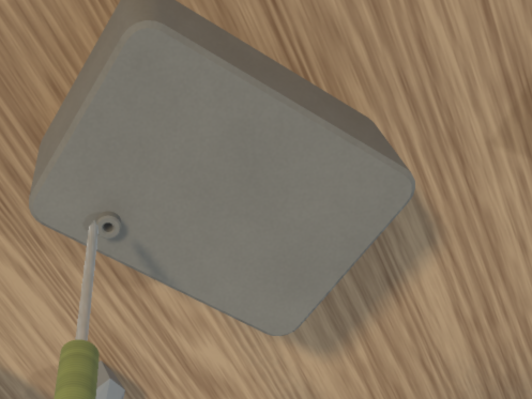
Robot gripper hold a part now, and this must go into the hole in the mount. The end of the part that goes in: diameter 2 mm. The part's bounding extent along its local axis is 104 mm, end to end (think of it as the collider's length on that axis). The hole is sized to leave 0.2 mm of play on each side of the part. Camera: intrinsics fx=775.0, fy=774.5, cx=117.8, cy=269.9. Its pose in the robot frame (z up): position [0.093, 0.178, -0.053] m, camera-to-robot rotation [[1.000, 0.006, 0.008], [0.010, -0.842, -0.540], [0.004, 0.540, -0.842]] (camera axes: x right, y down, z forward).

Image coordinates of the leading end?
(94, 220)
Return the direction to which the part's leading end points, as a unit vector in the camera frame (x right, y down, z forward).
[0.03, -0.58, 0.82]
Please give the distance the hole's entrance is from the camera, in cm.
17.0 cm
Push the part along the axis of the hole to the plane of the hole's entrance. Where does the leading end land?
(95, 201)
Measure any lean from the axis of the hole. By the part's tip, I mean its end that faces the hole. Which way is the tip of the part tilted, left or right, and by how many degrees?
Right, 2 degrees
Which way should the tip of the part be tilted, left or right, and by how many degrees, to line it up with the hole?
Left, 2 degrees
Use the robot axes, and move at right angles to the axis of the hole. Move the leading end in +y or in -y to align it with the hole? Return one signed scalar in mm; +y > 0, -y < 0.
-6.7
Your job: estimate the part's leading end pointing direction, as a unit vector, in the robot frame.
[0.04, 0.04, -1.00]
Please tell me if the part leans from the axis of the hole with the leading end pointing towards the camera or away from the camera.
towards
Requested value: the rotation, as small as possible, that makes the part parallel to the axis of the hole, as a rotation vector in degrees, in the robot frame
[-2, 2, 0]
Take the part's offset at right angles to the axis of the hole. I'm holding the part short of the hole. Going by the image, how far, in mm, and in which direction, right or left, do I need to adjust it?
2.9 mm, right
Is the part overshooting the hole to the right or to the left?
left
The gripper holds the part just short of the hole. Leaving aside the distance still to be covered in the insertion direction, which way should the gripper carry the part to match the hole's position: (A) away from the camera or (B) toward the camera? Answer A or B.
A
